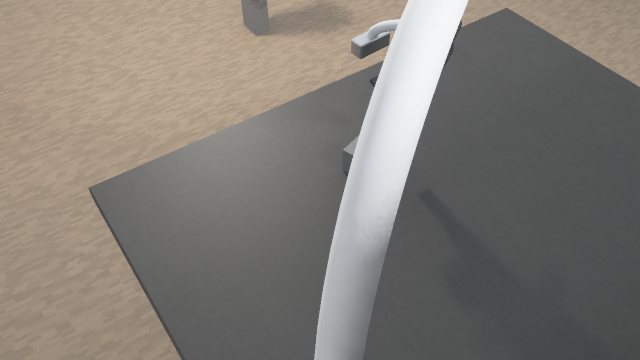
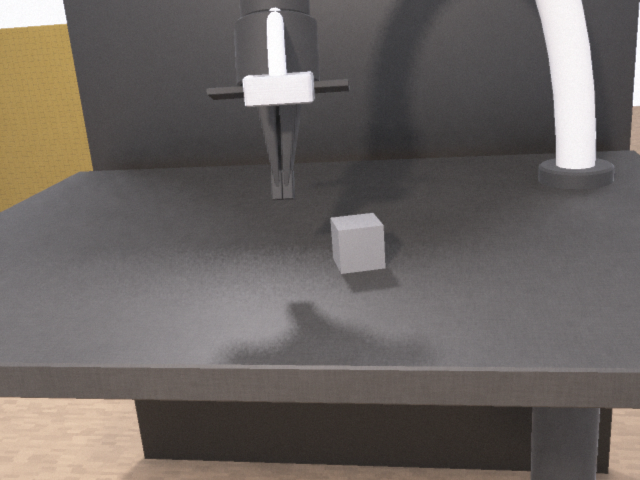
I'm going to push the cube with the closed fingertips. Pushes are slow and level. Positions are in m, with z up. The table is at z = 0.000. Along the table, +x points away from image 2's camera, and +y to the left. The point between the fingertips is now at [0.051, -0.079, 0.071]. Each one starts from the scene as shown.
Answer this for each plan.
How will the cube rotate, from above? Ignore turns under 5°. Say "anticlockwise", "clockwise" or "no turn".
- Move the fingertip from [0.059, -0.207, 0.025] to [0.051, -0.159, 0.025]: clockwise
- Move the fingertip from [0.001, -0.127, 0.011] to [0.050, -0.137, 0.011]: clockwise
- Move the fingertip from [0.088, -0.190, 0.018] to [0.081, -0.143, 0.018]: anticlockwise
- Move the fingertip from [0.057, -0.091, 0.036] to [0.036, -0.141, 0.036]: anticlockwise
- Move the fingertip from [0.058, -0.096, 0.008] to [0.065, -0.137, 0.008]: clockwise
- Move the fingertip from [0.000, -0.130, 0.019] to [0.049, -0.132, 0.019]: clockwise
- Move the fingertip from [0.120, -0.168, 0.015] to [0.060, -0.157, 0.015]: clockwise
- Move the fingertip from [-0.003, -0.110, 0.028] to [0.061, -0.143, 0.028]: clockwise
